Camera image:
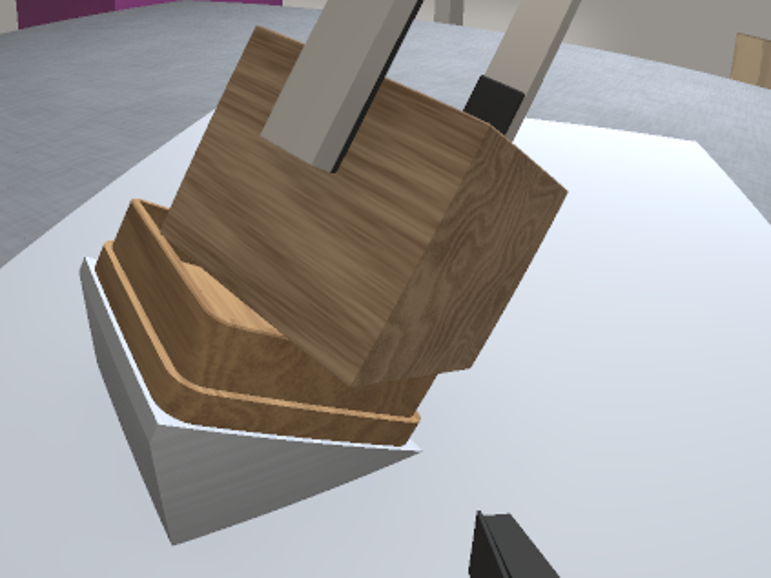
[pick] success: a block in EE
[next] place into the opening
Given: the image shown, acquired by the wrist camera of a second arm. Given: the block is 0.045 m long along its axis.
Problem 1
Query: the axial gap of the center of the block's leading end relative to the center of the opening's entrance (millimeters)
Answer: 2.0 mm
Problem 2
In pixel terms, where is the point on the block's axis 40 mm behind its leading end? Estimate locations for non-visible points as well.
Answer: (413,133)
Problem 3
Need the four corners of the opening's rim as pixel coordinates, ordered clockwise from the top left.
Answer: (138,200), (316,258), (435,364), (220,316)
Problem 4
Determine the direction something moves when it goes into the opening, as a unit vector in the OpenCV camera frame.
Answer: [-0.44, 0.87, 0.20]
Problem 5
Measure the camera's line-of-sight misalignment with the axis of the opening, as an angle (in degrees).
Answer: 75°
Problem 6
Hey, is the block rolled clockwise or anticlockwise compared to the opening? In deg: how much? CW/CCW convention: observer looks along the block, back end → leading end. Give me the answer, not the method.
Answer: anticlockwise, 19°
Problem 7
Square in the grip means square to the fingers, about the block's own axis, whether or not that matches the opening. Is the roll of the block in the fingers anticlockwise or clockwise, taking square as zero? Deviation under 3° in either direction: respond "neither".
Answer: neither
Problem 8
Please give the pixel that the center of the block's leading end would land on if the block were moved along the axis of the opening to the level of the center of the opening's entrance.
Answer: (319,315)
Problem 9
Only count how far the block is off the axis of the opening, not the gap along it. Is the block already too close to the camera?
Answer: Yes
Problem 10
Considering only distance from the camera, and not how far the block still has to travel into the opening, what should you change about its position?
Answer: Move it farther from the camera
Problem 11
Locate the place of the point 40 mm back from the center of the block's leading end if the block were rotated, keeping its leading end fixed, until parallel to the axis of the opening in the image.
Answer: (413,133)
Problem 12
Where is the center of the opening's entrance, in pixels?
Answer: (280,280)
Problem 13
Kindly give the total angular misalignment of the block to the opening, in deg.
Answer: 0°
